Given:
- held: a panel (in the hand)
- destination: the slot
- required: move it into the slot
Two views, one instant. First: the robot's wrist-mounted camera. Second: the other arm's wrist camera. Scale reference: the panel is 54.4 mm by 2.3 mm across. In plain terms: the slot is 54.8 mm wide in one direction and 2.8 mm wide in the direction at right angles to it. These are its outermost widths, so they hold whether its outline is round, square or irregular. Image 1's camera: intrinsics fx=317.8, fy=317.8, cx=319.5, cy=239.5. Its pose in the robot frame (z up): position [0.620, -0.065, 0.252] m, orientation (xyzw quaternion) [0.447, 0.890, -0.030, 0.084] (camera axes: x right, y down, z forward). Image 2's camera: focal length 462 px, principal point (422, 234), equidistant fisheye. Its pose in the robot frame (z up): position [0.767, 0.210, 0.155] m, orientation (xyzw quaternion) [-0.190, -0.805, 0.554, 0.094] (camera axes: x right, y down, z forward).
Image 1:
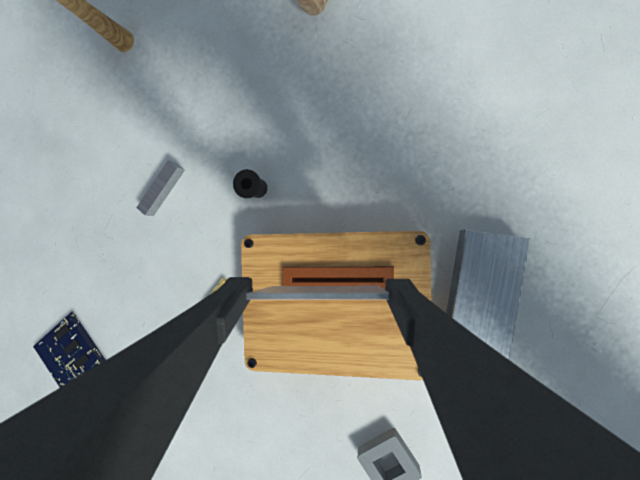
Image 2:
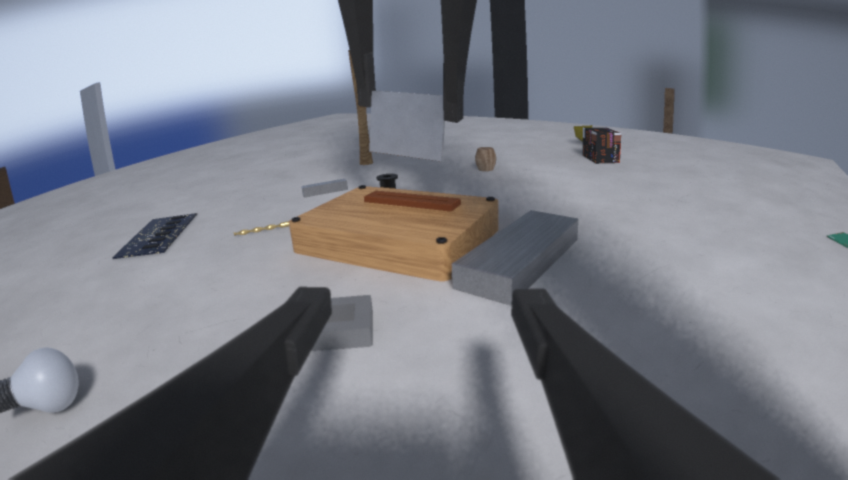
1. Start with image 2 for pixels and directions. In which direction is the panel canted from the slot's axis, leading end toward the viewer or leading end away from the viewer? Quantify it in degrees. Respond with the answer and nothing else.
toward, 2°

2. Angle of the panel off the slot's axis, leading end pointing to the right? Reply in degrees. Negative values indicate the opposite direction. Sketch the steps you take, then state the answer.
Leading end at (404, 156)
30 mm back along its center line: (406, 110)
If it were straight, that would be at (401, 111)
The difference has a component of 5.7 px to the right
At about 1.55 px/mm, that's 5.7 / 1.55 = 3.7 mm
Its back end leans asin(3.7 / 30) = 7° that way, so its leading end points to the left
Answer: -7
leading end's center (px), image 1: (324, 288)
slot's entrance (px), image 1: (336, 279)
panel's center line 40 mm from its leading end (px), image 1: (316, 295)
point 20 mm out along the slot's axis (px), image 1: (331, 285)
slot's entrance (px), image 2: (410, 197)
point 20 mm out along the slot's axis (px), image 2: (408, 168)
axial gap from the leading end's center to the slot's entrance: 28.3 mm
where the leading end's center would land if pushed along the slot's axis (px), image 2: (407, 196)
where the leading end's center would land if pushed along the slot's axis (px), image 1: (332, 280)
